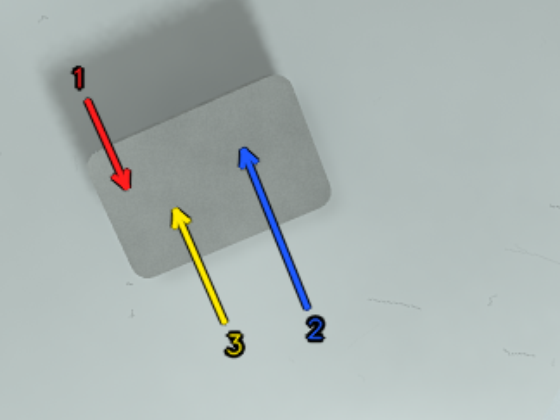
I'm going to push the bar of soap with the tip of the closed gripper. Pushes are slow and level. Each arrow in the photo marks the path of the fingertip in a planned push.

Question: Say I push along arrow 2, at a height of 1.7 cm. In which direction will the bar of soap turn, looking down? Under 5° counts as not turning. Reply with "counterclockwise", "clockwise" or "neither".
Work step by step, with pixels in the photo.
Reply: The push goes from (307, 307) to (243, 150).
In the photo, it goes mostly up.
The center of mass is at (208, 175).
The push's line passes right of the center of mass.
Pushing up, right of the center of mass, turns it counterclockwise.
Answer: counterclockwise
